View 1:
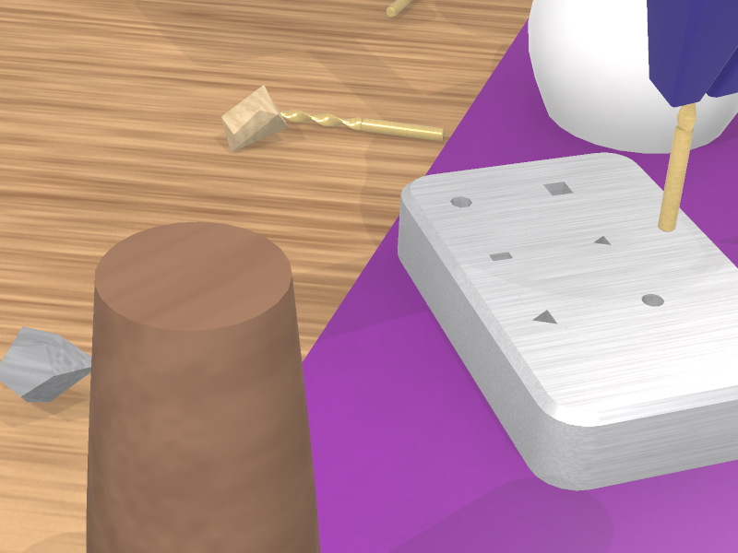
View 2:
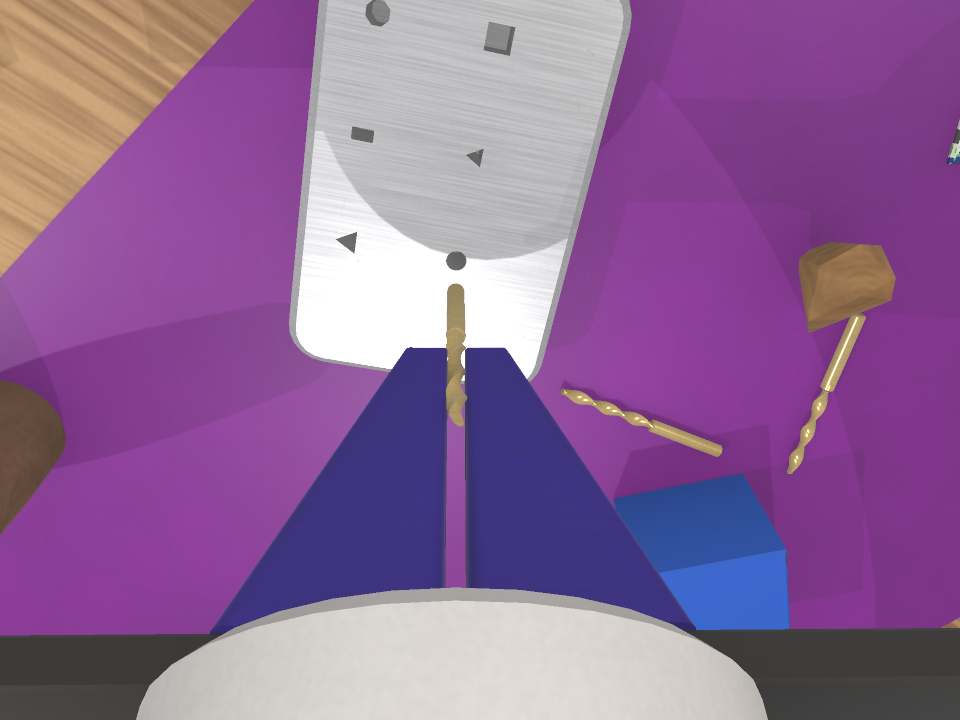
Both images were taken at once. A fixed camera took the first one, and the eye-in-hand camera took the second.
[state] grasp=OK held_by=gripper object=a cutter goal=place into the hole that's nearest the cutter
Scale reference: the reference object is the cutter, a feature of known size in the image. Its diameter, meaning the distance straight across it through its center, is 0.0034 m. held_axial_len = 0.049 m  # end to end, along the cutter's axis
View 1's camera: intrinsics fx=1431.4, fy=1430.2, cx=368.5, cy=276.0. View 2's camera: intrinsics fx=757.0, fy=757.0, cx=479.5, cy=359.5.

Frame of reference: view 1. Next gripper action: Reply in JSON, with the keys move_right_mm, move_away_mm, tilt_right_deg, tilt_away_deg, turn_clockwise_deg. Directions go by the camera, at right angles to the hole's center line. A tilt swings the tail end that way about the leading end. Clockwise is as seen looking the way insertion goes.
{"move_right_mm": -0.1, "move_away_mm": 0.2, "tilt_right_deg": 0, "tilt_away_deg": 0, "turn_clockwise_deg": 0}
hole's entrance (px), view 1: (652, 300)
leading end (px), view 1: (666, 228)
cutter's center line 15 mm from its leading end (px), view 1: (678, 160)
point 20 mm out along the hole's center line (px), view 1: (668, 215)
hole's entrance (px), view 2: (456, 260)
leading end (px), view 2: (455, 290)
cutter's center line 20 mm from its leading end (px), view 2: (455, 332)
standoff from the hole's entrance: 17.2 mm
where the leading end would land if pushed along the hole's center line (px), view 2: (455, 261)
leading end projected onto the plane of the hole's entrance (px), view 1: (653, 300)
